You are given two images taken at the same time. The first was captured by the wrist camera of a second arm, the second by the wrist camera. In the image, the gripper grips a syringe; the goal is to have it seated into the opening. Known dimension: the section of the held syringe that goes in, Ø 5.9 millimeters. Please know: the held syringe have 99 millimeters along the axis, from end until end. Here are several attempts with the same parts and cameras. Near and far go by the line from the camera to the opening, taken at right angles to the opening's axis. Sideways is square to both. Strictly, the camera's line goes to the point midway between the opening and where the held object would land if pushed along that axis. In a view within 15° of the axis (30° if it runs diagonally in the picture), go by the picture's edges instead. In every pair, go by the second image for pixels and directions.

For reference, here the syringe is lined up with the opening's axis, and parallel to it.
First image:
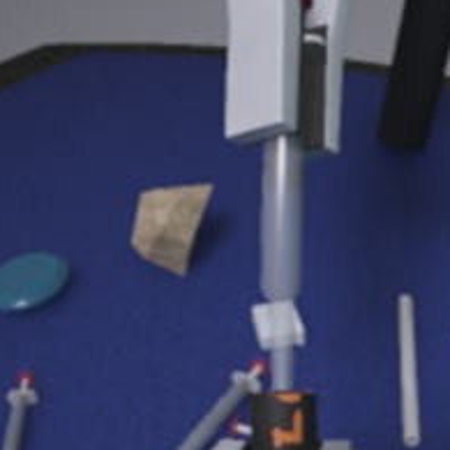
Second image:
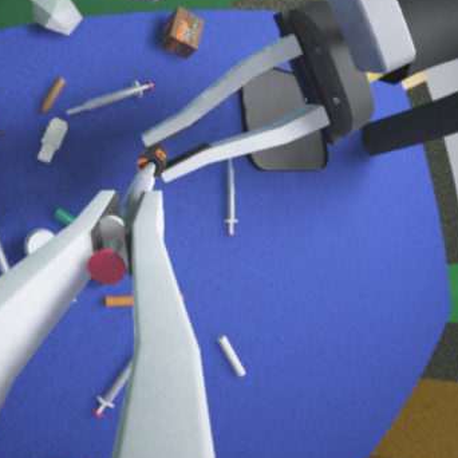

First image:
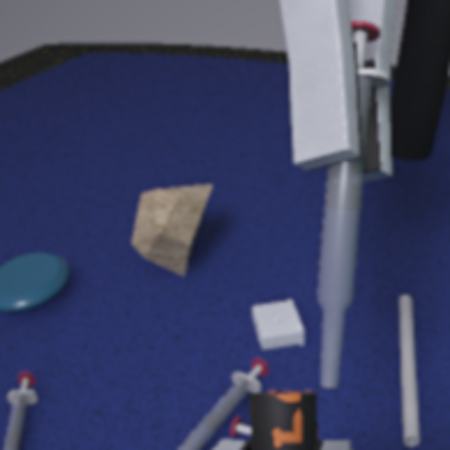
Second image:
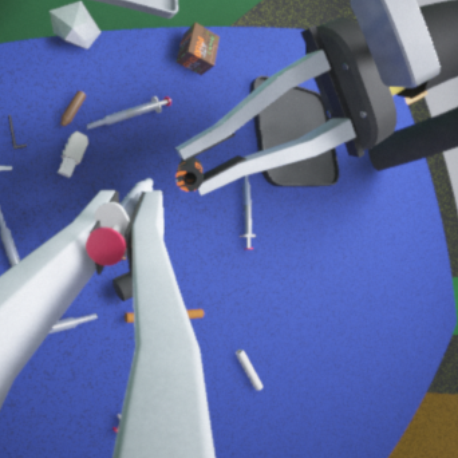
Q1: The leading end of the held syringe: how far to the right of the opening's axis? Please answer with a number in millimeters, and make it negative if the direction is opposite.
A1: -21
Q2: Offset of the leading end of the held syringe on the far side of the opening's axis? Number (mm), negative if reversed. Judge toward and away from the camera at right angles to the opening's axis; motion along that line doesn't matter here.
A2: 8
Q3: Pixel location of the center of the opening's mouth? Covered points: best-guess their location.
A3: (189, 178)
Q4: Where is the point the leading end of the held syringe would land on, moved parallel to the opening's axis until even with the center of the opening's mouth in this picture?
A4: (148, 182)
